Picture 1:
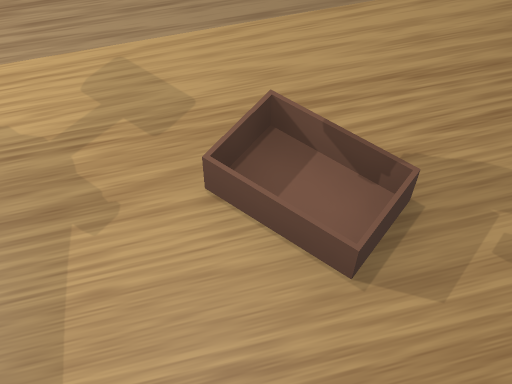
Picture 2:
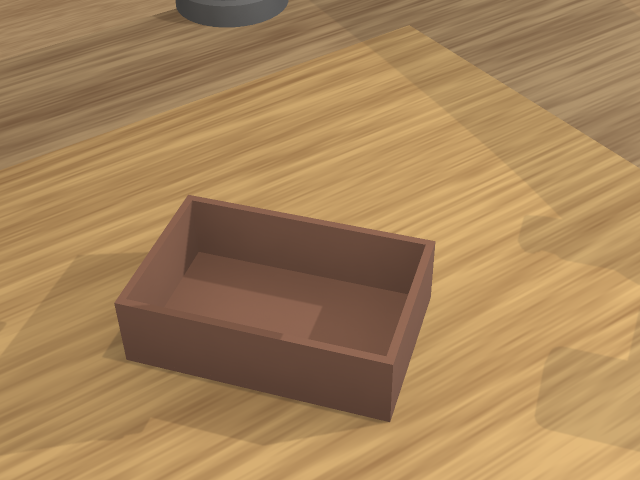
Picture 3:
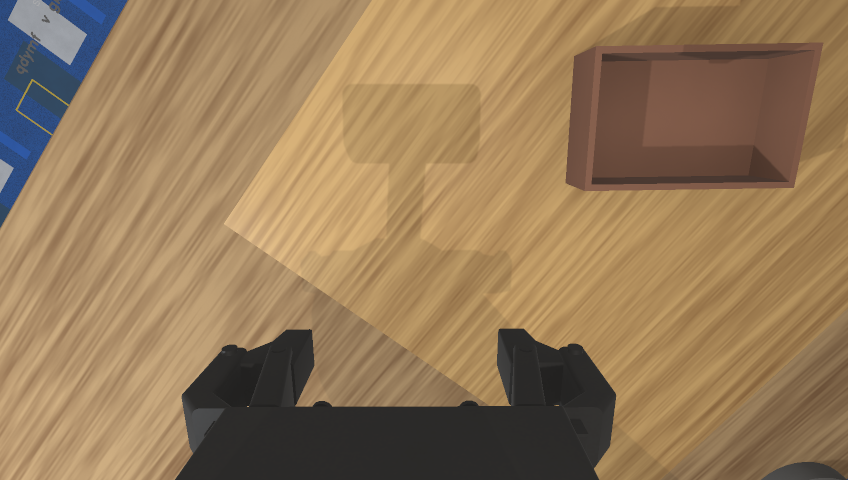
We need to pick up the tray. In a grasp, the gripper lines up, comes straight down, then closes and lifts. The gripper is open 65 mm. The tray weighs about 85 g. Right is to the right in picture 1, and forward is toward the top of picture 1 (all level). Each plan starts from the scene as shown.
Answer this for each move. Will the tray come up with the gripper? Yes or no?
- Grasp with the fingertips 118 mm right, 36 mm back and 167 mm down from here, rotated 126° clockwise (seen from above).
Yes
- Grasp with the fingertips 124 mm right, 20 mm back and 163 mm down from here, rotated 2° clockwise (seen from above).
Yes
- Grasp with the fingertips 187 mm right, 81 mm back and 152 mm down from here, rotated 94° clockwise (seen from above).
Yes
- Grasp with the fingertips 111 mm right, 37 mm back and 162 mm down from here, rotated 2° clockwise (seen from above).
No
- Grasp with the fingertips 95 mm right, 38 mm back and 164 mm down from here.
No
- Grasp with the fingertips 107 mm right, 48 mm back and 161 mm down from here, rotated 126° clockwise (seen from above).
Yes
